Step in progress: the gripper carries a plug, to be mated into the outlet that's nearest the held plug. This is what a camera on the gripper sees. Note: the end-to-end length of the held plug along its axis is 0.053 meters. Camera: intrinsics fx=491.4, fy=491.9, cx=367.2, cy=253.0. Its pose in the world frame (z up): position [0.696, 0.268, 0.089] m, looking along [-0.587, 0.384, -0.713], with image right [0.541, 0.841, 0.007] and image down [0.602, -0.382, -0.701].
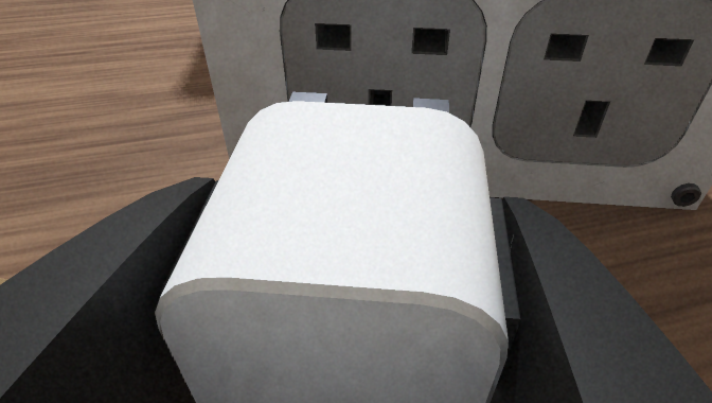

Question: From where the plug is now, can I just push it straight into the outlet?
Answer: Yes. It's lined up and straight, so push it straight in.

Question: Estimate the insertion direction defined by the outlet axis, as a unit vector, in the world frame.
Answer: [-0.79, 0.62, 0.00]

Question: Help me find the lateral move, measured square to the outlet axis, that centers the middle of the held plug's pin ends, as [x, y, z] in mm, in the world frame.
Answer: [0.0, 0.0, 0.1]

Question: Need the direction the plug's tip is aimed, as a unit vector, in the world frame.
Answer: [-0.79, 0.62, 0.00]

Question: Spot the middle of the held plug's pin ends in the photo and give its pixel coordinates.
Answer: (369, 148)

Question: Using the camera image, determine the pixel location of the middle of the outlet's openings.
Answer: (380, 79)

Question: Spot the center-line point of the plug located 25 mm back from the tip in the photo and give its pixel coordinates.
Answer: (356, 234)

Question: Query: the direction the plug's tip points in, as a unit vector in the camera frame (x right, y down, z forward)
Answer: [0.09, -0.71, 0.70]

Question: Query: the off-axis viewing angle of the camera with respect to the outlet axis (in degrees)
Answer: 26

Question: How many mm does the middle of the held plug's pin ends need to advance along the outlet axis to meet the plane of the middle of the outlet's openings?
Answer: 29.4 mm

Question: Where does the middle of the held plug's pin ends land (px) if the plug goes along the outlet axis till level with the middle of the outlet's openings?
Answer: (380, 79)

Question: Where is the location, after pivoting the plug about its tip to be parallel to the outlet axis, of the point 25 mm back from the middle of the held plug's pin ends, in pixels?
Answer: (355, 235)
